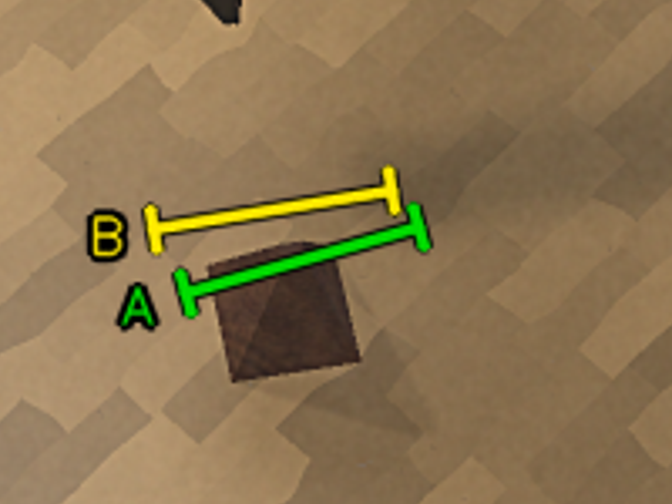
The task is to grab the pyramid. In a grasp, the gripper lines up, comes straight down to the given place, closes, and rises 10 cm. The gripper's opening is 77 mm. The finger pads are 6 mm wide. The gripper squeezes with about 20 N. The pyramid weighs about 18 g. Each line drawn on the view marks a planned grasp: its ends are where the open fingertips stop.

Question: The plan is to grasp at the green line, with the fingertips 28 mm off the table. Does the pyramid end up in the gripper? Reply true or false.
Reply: true
